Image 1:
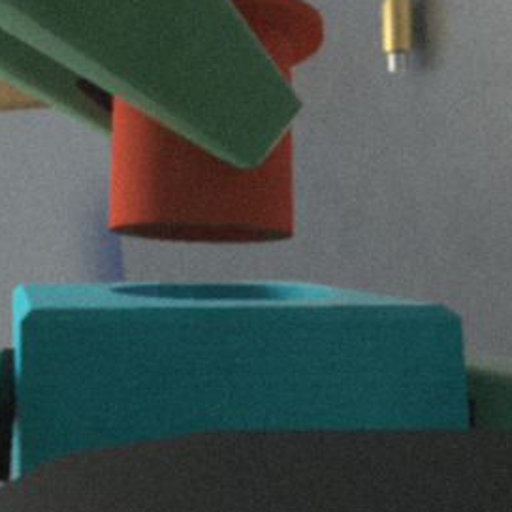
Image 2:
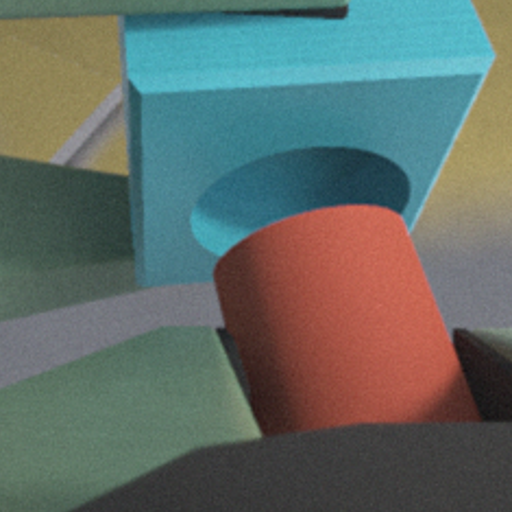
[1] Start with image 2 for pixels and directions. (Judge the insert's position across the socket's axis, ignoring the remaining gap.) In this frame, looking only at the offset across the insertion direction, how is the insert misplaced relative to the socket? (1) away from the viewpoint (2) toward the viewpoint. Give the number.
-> 2
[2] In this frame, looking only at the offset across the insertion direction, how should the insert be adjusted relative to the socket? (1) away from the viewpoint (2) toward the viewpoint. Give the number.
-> 1
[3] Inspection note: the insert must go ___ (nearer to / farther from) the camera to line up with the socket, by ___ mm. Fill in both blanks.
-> Farther from, 2.9 mm
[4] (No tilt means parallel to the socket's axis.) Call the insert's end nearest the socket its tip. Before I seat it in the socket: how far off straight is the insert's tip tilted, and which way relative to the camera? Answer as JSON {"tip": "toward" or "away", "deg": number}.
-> {"tip": "toward", "deg": 5}
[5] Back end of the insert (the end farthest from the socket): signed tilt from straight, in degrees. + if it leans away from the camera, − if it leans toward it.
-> 5°
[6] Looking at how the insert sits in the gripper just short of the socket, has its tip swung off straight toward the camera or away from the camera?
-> Its tip has swung 5° toward the camera.
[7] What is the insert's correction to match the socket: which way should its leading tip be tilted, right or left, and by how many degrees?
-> Right, 5 degrees
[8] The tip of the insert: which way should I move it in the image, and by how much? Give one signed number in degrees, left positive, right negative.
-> -5°
